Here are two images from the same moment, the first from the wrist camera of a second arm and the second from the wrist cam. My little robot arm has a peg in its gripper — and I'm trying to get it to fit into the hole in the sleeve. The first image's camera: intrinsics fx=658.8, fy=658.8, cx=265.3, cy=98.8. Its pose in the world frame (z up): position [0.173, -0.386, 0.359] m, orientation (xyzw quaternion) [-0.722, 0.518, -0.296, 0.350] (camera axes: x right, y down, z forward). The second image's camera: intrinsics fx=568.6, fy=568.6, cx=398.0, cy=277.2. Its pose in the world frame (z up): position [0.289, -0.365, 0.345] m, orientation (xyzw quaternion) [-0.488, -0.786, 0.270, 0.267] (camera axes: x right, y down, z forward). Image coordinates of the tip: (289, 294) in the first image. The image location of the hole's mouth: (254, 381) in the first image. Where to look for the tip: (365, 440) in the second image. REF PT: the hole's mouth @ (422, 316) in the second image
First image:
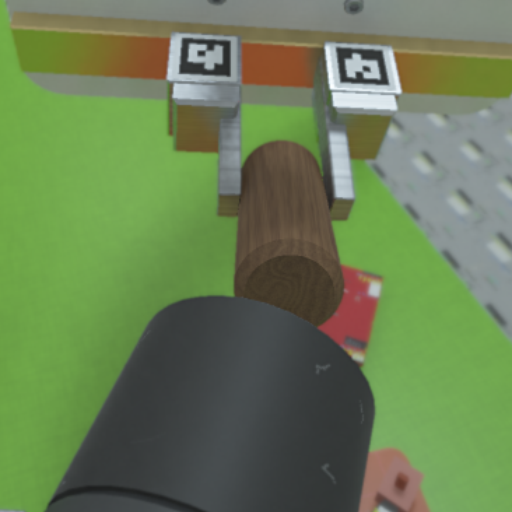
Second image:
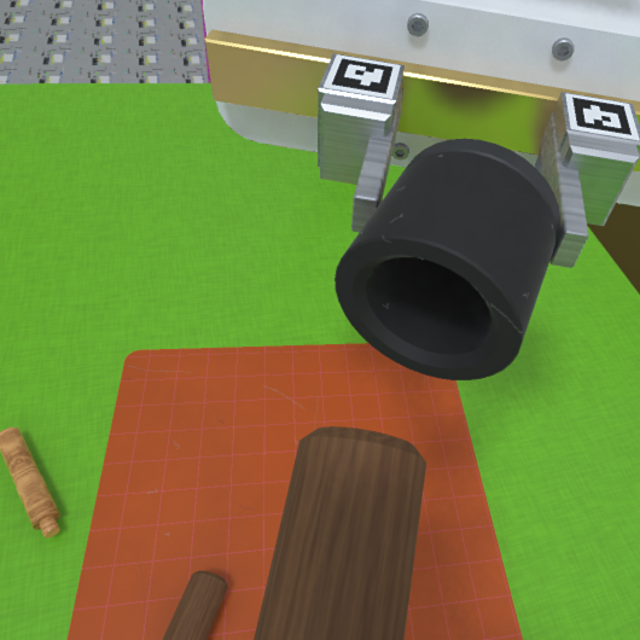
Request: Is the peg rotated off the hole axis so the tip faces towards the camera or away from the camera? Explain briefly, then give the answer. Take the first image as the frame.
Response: Tip at (289, 294)
50 mm back along its center line: (280, 175)
If it were straight, that would be at (343, 137)
The difference has a component of 47.3 px away from the camera
At about 3.26 px/mm, that's 47.3 / 3.26 = 14.5 mm
Its rear end leans asin(14.5 / 50) = 17° that way, so its tip points towards the camera
Answer: towards
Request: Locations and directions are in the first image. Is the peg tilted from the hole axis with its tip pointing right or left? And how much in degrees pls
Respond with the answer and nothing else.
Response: 13 deg right
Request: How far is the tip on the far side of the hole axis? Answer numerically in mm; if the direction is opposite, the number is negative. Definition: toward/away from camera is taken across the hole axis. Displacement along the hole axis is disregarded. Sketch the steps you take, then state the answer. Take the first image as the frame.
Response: The first image: tip at (289, 294), hole at (254, 381)
The second image: tip at (365, 440), hole at (422, 316)
Let g be the gap along the axis, d the offset away from the first image's camera, and s the offset to the right in the first image
s ≈ 0.7 mm
In the first image it looks 15.3 mm out along the axis: 0.84 g - 0.55 d = 15.3
In the second image it looks 21.3 mm out along the axis: 0.79 g + 0.6 d + 0.16 s = 21.3
Solving: g = 22.2 mm, d = 6.1 mm
Answer: 6.1
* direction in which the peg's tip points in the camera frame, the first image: [0.01, 0.31, -0.95]
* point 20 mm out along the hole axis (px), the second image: (374, 409)
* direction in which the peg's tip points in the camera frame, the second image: [0.15, -0.88, 0.45]
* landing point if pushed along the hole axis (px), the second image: (417, 337)
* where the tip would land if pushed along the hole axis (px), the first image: (250, 407)
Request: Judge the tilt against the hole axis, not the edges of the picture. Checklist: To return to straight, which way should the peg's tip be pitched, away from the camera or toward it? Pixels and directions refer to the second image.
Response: The tip should be pitched 14° away from the camera.
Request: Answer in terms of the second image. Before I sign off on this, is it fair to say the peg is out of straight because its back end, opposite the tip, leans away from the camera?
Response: Yes
